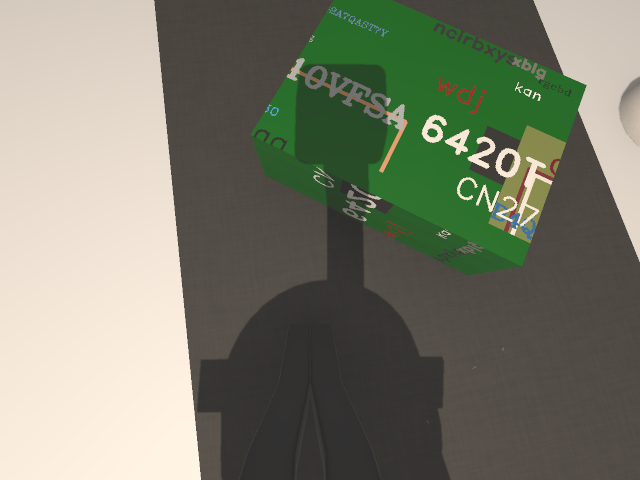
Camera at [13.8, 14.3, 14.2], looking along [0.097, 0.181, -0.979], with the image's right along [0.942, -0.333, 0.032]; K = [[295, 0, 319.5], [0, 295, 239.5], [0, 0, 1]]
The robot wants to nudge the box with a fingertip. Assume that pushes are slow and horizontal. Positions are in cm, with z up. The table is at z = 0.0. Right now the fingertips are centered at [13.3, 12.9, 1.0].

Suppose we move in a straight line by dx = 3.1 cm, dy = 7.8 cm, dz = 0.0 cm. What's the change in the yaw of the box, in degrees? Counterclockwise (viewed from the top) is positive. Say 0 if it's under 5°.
-19
